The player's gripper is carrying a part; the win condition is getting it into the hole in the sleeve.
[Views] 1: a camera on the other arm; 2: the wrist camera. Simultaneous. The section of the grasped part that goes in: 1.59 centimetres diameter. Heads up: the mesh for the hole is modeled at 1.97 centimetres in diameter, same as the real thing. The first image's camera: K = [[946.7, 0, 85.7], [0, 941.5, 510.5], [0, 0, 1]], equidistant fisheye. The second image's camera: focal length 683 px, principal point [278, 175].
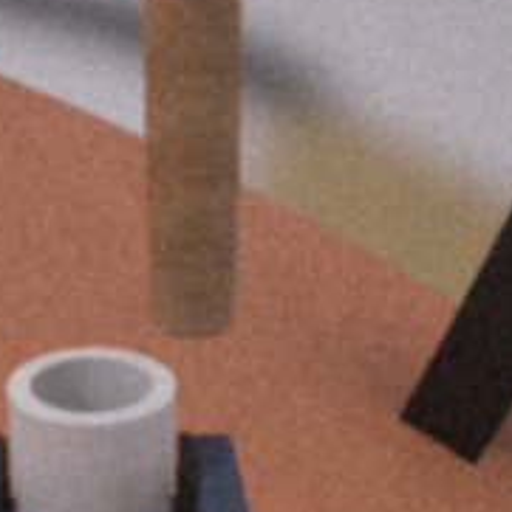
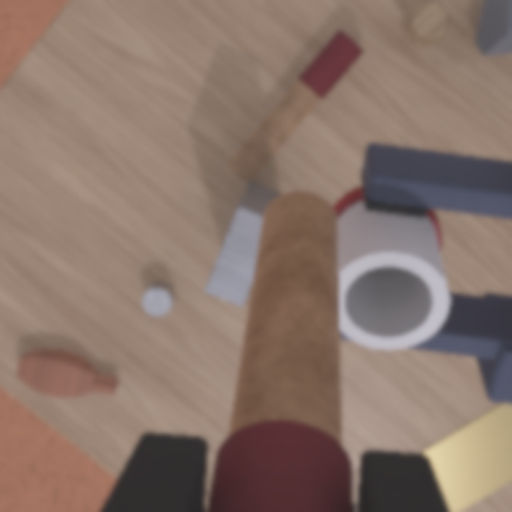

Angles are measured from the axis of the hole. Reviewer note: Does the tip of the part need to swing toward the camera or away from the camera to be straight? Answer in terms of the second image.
The tip needs to swing 2° away from the camera.
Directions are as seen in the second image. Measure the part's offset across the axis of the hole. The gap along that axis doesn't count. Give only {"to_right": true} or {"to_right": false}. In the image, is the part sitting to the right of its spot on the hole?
{"to_right": false}
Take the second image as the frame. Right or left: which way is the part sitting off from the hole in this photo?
left
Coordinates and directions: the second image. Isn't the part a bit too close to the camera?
Yes
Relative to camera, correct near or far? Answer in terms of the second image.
Far
